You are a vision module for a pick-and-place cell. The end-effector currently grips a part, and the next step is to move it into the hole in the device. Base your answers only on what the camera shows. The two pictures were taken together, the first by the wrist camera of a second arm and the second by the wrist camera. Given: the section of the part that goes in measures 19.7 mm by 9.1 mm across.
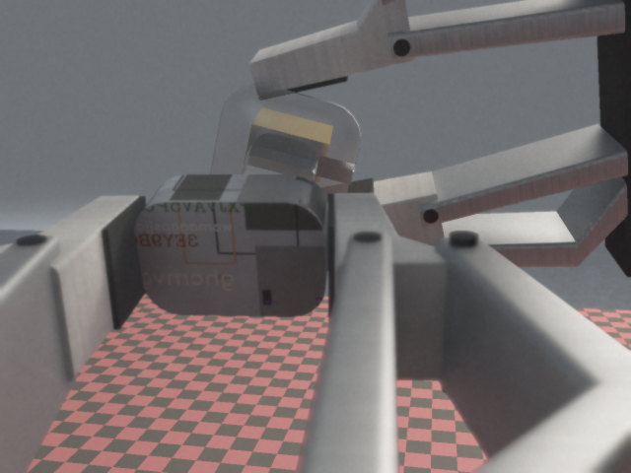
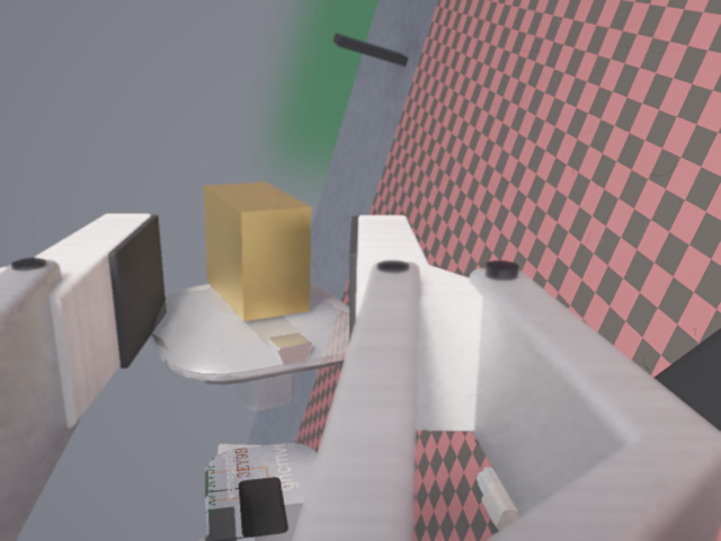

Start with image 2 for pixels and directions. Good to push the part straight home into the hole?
Not yet. Twist the part 15 deg clockwise, as seen from its back end. Then slide it straight in.

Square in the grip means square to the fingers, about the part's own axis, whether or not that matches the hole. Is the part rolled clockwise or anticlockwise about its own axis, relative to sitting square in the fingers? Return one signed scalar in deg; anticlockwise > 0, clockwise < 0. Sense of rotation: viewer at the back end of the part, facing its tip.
27
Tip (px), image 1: [277, 177]
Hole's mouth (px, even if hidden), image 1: [263, 222]
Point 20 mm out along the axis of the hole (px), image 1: [274, 189]
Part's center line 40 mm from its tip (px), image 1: [293, 135]
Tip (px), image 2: [257, 387]
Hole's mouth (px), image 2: [262, 505]
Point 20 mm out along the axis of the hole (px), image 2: [258, 424]
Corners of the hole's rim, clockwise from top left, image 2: [237, 480], [280, 476], [289, 532], [242, 538]
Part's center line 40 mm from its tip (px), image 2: [254, 196]
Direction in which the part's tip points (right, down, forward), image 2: [-0.03, 0.95, 0.31]
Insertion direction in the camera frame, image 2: [-0.01, 0.95, 0.31]
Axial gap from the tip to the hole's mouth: 28.6 mm
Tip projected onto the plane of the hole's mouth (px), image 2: [262, 504]
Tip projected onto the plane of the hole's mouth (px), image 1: [262, 222]

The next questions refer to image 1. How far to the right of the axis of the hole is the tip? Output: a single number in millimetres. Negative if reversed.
-0.2
